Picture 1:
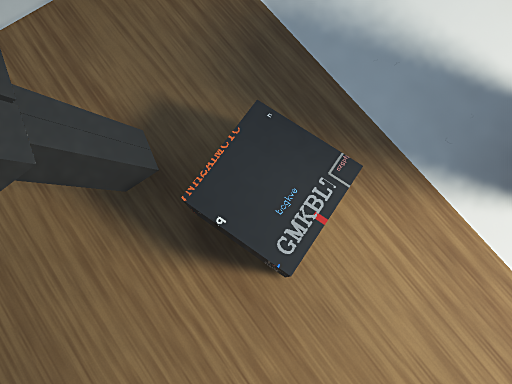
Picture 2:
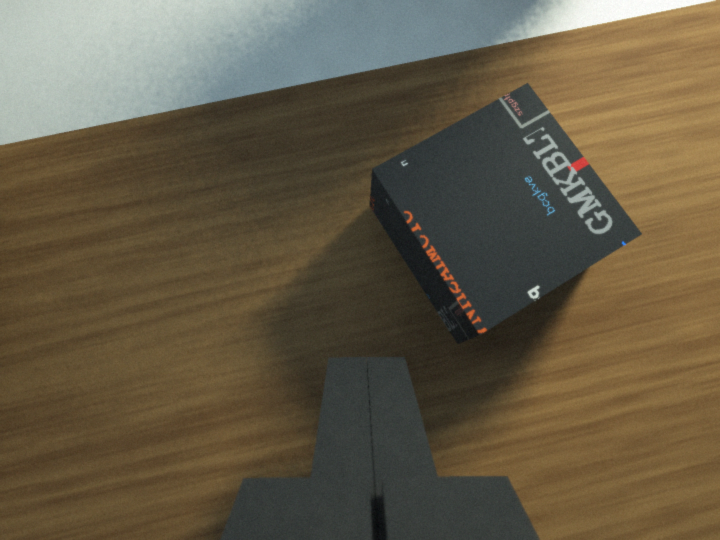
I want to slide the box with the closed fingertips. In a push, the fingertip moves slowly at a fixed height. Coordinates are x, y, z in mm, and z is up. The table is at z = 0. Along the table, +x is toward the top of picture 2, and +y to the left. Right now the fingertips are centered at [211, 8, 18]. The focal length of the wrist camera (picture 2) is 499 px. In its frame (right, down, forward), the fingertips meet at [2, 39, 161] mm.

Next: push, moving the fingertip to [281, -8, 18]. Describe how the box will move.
It slides, and turns clockwise by about 30° (seen from above).

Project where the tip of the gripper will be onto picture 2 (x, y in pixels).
[410, 186]

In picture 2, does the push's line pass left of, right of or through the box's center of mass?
Left of it

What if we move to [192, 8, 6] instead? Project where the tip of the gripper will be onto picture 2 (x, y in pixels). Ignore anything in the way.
[366, 446]

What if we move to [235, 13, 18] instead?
[352, 314]
